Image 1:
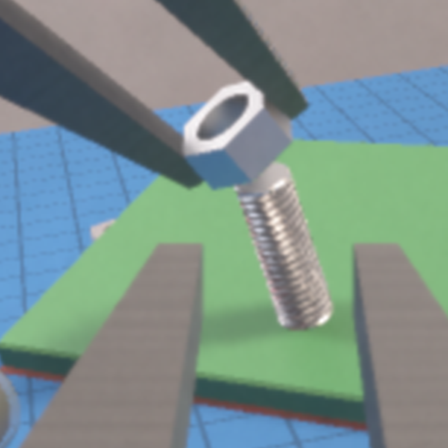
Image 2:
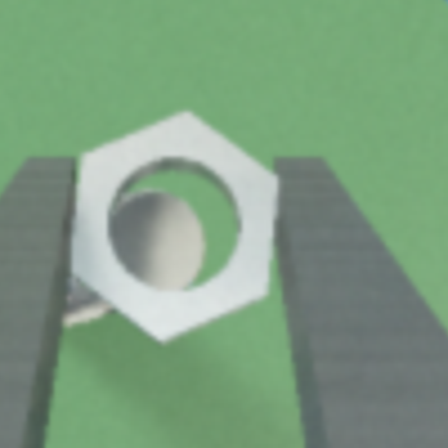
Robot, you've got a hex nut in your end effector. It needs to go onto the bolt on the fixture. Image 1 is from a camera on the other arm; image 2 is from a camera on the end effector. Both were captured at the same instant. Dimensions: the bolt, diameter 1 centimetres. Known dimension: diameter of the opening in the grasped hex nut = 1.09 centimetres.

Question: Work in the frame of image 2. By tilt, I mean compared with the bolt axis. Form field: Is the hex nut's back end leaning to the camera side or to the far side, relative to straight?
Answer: The back end leans 19.4° to the camera side.
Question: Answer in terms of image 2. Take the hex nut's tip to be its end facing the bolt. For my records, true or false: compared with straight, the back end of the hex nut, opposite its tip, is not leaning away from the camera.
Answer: True
